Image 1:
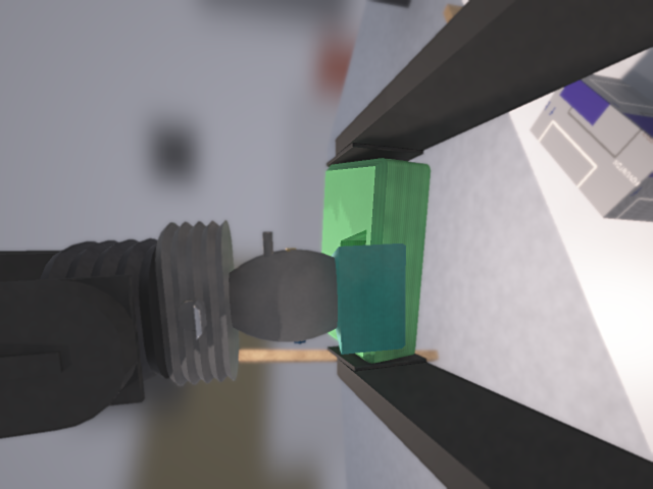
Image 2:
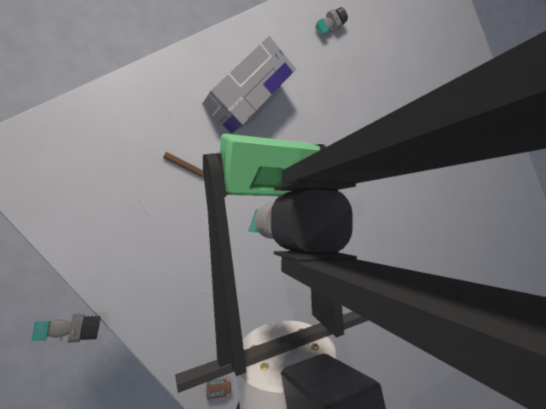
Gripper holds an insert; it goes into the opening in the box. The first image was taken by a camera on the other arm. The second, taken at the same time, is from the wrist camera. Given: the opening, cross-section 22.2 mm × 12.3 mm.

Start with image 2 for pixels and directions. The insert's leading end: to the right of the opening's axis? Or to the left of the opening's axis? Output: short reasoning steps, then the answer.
Tip at (266, 220), opening at (270, 178)
Gap along the axis ≈ 3.0 mm
Pushed straight in, it lands at (264, 218)
Its miss has a component of 5.5 px to the left
Scale that way ≈ 1.77 px/mm
Offset = 5.5 / 1.77 = 3.1 mm
Final answer: left
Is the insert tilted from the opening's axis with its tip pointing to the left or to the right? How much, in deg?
2° right
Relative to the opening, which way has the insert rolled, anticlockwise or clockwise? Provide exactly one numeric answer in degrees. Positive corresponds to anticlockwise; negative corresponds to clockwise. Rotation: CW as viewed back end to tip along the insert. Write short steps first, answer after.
Across its tip, its midline runs from (266, 230) to (266, 210)
Matched to the opening, that would run from (266, 230) to (266, 210)
So it's rolled about 0°
Final answer: 0
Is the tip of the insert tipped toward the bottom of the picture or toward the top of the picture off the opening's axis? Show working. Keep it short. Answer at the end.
Tip at (266, 220)
50 mm back along its center line: (307, 220)
If it were straight, that would be at (313, 266)
The difference has a component of 42.7 px toward the top of the picture
At about 2.37 px/mm, that's 42.7 / 2.37 = 18.0 mm
Its back end leans asin(18.0 / 50) = 21° that way, so its tip points toward the bottom of the picture
Final answer: down
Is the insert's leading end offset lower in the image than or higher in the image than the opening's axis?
lower
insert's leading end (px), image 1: (396, 288)
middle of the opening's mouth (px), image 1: (351, 268)
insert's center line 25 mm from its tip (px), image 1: (276, 297)
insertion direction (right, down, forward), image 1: [0.88, -0.02, 0.48]
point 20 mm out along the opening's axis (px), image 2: (286, 188)
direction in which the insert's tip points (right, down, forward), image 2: [-0.33, 0.05, 0.94]
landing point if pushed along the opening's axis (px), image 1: (407, 287)
